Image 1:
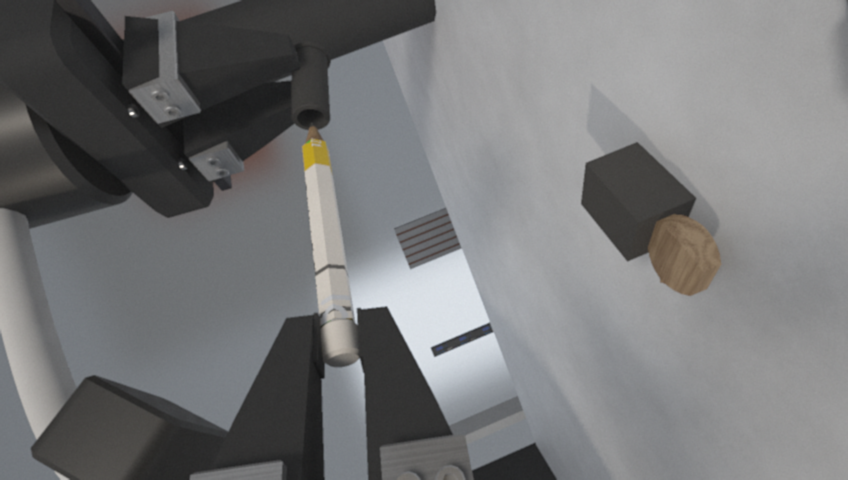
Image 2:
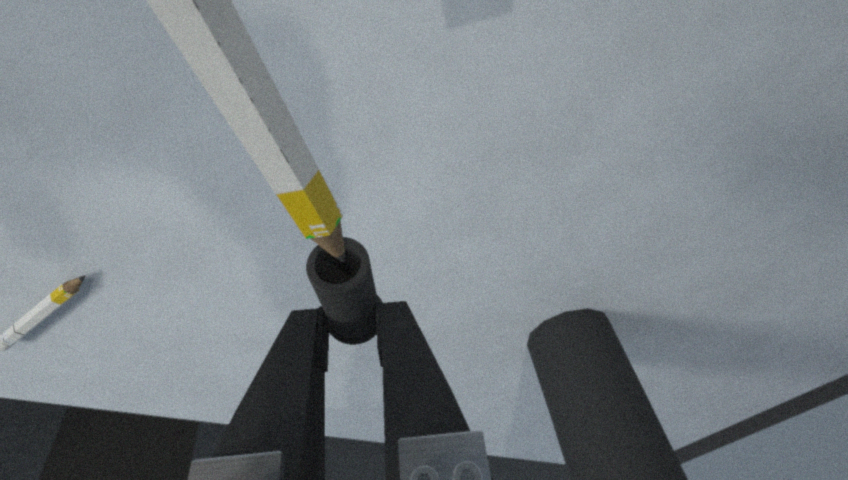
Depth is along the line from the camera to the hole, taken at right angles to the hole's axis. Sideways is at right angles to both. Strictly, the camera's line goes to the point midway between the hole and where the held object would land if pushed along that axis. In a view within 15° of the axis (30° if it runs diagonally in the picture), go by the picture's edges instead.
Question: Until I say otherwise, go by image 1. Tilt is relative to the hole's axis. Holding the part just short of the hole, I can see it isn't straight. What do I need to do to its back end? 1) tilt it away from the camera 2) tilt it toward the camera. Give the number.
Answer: 1
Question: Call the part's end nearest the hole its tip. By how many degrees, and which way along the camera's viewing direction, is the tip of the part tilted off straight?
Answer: 11° away from the camera
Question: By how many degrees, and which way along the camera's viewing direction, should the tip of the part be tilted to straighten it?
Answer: 11° toward the camera
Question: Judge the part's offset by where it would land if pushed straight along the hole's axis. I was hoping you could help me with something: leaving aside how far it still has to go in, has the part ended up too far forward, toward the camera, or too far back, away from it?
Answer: back
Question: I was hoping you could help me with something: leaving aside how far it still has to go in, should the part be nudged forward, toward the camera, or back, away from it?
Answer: forward
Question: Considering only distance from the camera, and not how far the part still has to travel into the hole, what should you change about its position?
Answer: Move it closer to the camera
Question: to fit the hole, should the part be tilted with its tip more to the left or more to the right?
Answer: right
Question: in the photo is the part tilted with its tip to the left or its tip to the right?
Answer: left
